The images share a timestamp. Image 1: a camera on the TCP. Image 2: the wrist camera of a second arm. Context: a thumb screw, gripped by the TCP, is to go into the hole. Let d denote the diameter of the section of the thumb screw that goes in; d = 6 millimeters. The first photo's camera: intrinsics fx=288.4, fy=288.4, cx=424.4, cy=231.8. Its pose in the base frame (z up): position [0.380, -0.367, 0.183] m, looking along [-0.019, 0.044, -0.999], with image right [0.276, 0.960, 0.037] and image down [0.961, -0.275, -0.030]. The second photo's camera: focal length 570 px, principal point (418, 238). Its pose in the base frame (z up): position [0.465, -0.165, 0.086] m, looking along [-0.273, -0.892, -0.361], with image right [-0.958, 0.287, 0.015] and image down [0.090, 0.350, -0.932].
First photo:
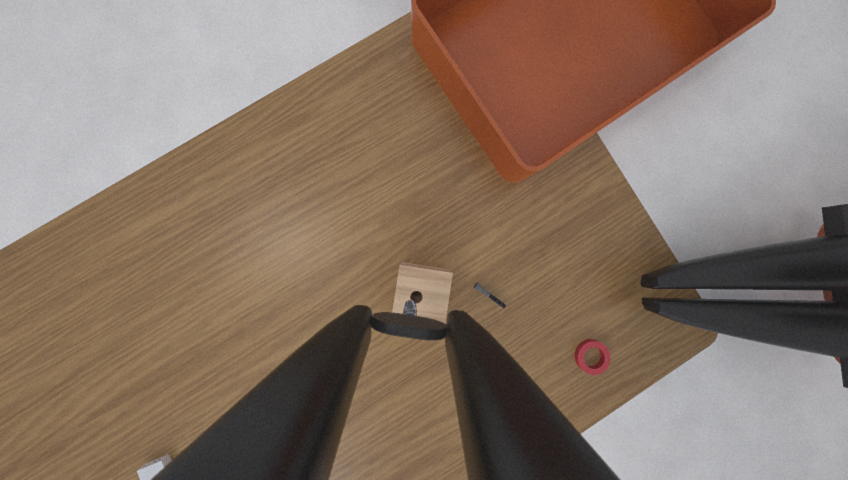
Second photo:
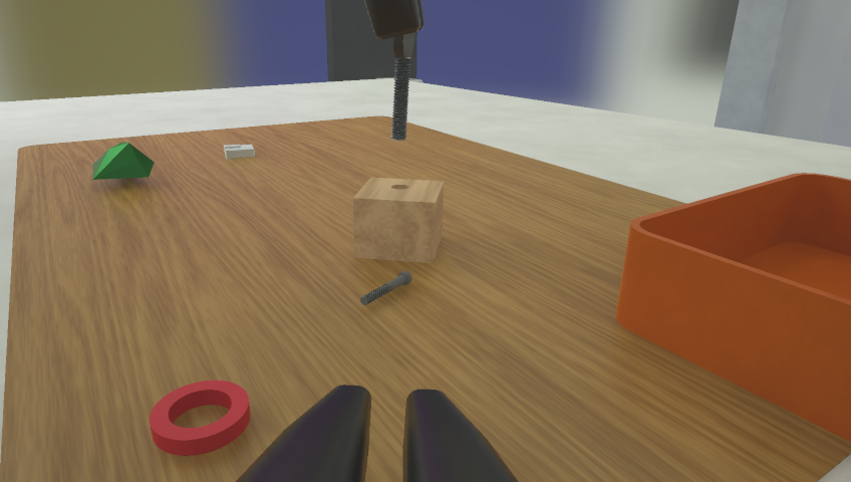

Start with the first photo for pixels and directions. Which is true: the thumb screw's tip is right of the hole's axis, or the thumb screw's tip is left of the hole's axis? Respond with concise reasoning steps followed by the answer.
Tip at (410, 306), hole at (416, 297)
Gap along the axis ≈ 18.3 mm
Pushed straight in, it lands at (410, 298)
Its miss has a component of 5.6 px left
Scale that way ≈ 1.83 px/mm
Offset = 5.6 / 1.83 = 3.1 mm
Answer: Left
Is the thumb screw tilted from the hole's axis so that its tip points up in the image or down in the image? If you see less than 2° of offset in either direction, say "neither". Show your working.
Tip at (410, 306)
30 mm back along its center line: (409, 319)
If it were straight, that would be at (409, 323)
The difference has a component of 4.2 px up in the image
At about 2.66 px/mm, that's 4.2 / 2.66 = 1.6 mm
Its rear end leans asin(1.6 / 30) = 3° that way, so its tip points down in the image
Answer: Down
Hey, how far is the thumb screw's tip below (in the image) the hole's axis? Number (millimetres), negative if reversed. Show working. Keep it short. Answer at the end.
Tip at (410, 306), hole at (416, 297)
Gap along the axis ≈ 18.3 mm
Pushed straight in, it lands at (410, 298)
Its miss has a component of 1.3 px down in the image
Scale that way ≈ 1.84 px/mm
Offset = 1.3 / 1.84 = 0.7 mm
Answer: +0.7
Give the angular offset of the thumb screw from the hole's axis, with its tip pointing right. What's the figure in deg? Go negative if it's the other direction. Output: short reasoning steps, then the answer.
Tip at (410, 306)
30 mm back along its center line: (409, 319)
If it were straight, that would be at (409, 323)
The difference has a component of 0.2 px right
At about 2.64 px/mm, that's 0.2 / 2.64 = 0.1 mm
Its rear end leans asin(0.1 / 30) = 0° that way
Answer: 0
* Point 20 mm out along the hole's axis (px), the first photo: (416, 305)
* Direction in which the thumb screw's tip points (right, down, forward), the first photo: [-0.04, 0.08, 1.00]
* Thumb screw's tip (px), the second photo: (398, 139)
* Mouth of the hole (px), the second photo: (400, 186)
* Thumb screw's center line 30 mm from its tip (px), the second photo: (403, 58)
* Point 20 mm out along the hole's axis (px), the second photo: (400, 136)
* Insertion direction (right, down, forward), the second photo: [-0.01, 0.93, 0.36]
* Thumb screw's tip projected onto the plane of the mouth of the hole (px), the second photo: (398, 184)
